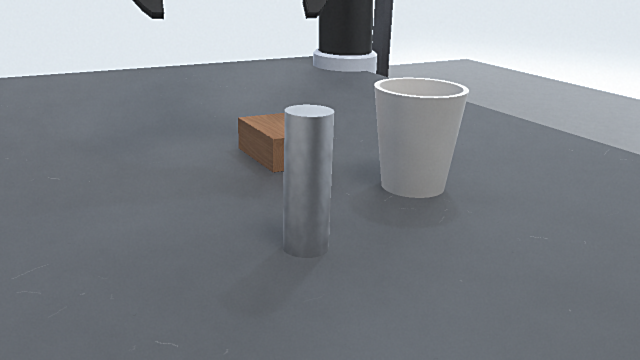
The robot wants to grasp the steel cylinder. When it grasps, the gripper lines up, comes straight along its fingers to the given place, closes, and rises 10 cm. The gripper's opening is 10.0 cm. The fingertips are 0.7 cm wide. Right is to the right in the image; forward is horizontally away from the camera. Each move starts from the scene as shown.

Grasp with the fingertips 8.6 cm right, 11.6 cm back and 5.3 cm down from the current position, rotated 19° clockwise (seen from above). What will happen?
A finger catches its edge, and pushes it aside.

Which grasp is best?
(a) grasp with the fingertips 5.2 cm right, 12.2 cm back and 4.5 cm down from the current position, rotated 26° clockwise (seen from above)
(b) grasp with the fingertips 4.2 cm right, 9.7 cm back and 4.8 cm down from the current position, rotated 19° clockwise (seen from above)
(a)

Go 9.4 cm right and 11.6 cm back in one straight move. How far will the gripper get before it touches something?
All the way

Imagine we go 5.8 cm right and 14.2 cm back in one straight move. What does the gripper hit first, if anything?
Nothing

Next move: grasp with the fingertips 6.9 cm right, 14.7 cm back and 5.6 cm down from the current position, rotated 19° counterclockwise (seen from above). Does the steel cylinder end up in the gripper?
Yes

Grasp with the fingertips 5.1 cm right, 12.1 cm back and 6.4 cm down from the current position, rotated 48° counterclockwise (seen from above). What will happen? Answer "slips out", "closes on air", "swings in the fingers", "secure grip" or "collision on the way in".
secure grip
